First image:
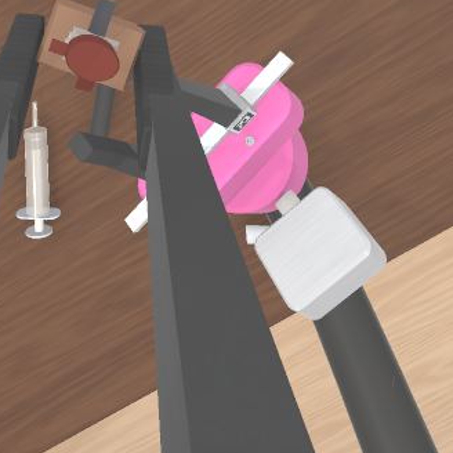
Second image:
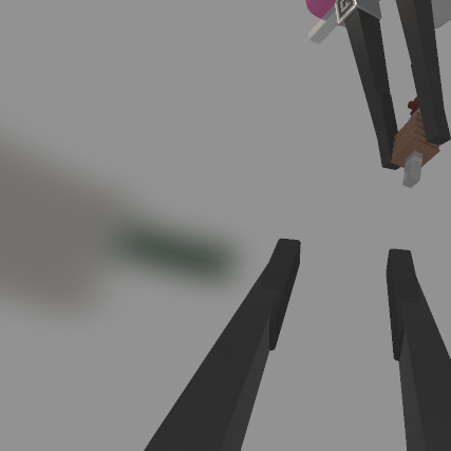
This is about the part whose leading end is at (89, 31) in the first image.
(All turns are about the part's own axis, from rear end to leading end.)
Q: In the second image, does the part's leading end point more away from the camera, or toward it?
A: Toward
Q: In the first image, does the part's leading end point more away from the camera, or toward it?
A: Away
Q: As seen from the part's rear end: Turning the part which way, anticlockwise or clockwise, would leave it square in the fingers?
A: Anticlockwise
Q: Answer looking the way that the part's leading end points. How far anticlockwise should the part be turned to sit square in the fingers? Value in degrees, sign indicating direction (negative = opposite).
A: 14.2
